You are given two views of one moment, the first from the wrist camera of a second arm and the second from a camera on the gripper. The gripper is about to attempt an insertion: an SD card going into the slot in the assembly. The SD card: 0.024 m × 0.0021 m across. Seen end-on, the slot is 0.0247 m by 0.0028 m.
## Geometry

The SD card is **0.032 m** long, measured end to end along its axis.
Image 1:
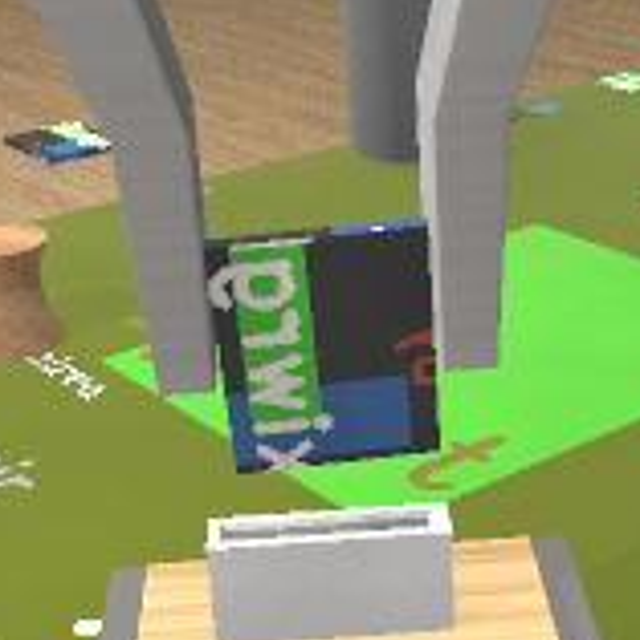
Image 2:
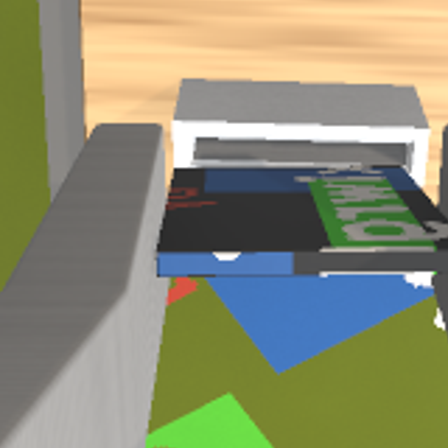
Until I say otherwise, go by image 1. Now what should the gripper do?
Swing the SD card's tail end 14 degrees away from the viewer, pivoting on its leading end. Move the SD card 1.6 mm to the left and 2.0 mm away from the viewer. Then guide it straight in.
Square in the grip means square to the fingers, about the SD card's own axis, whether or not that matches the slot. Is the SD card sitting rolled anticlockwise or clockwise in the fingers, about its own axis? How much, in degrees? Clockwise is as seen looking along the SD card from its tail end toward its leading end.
0 degrees
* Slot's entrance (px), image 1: [328, 525]
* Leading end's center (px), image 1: [338, 458]
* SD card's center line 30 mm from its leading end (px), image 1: [317, 248]
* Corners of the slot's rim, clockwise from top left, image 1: [226, 526], [429, 512], [431, 523], [225, 538]
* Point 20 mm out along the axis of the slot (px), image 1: [319, 375]
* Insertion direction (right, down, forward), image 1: [0.03, 0.93, 0.36]
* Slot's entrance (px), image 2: [299, 153]
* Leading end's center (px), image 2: [288, 175]
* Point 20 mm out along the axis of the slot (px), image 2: [305, 238]
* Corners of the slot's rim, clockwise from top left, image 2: [192, 139], [408, 145], [406, 168], [192, 161]
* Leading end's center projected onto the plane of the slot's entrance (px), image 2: [286, 137]
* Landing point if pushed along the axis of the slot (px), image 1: [342, 532]
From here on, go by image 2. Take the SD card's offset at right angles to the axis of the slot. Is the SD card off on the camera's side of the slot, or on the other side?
the camera's side
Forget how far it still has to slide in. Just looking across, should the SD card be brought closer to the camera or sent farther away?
farther away
